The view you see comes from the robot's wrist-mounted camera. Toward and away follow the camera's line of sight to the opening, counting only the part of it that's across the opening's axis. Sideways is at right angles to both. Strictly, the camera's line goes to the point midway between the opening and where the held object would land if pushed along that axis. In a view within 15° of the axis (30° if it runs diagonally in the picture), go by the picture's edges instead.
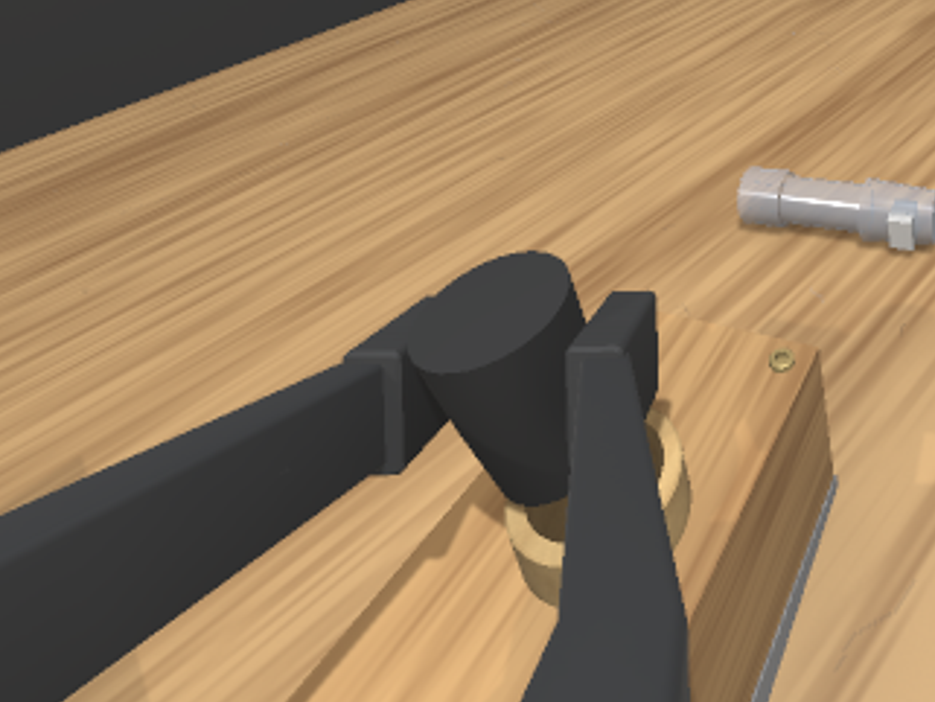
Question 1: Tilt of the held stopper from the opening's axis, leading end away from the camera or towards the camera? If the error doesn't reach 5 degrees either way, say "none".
none
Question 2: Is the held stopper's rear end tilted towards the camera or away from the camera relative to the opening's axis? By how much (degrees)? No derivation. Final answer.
1.3 degrees towards
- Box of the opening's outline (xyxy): [524, 415, 663, 543]
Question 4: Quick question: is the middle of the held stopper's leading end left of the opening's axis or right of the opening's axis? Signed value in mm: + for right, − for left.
-4
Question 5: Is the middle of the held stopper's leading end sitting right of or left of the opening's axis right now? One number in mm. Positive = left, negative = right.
4
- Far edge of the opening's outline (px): (580, 424)
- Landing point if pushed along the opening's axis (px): (562, 463)
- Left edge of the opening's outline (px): (524, 511)
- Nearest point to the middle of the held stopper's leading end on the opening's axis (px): (590, 456)
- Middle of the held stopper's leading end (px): (557, 446)
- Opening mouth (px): (595, 473)
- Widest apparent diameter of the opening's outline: 157 px
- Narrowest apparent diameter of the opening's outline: 107 px
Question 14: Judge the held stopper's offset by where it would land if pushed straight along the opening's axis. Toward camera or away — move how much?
5 mm toward the camera.
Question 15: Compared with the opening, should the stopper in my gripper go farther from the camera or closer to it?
It should go closer to the camera.
